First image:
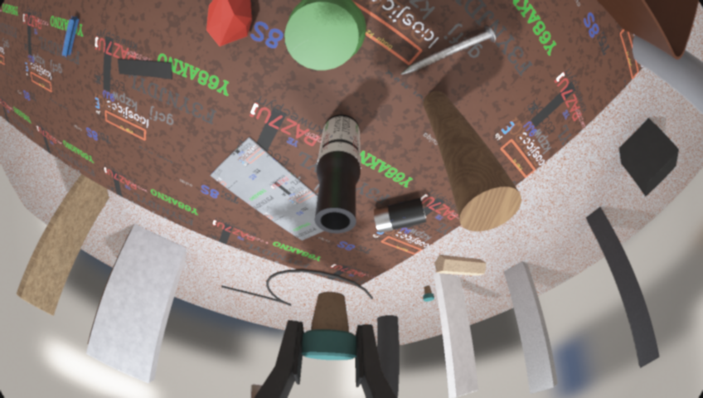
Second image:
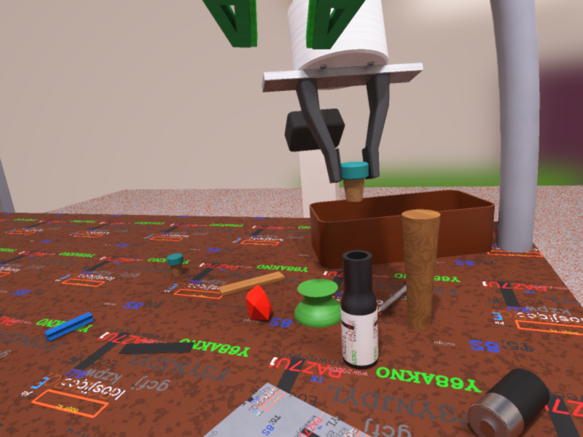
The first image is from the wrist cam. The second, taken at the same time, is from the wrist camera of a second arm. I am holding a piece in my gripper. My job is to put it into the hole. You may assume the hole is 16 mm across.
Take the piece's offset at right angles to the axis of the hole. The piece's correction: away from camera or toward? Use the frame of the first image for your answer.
Away from the camera.
